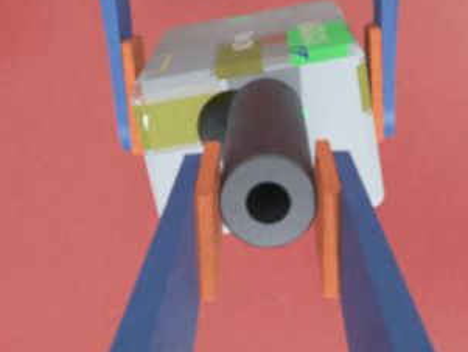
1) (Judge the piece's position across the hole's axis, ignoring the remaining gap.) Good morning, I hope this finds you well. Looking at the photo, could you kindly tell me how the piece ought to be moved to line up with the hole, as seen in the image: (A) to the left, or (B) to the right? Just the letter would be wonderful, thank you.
A
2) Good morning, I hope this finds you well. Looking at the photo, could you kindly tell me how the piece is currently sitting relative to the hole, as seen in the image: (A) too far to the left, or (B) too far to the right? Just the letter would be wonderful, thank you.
B
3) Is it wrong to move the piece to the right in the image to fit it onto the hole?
Yes
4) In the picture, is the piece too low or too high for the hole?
It's too high in the picture.
